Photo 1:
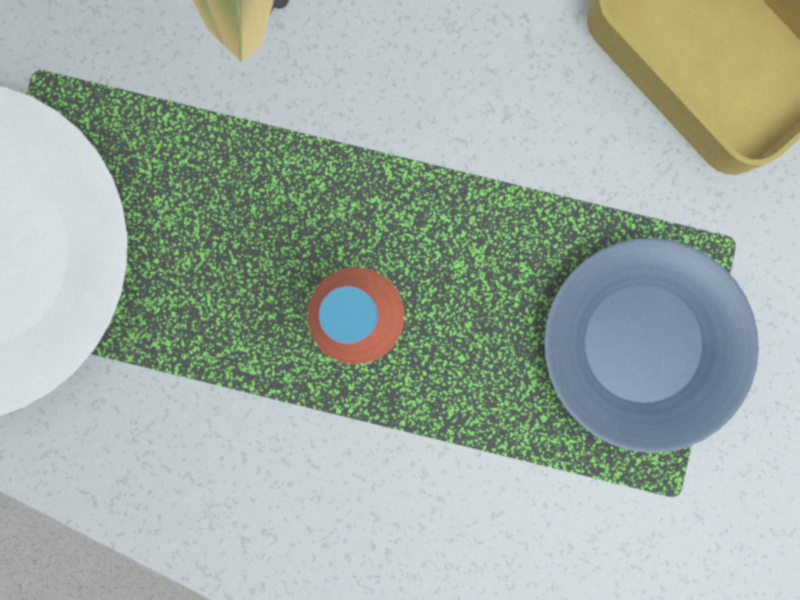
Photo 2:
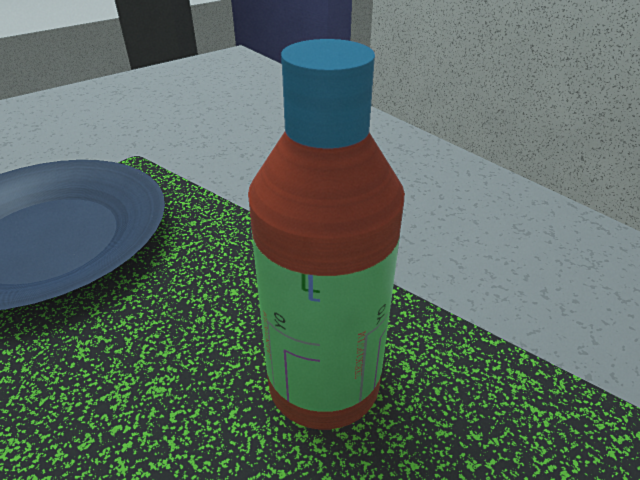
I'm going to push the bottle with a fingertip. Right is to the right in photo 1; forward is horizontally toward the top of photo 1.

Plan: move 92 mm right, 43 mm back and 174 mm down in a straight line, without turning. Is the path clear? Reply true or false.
true
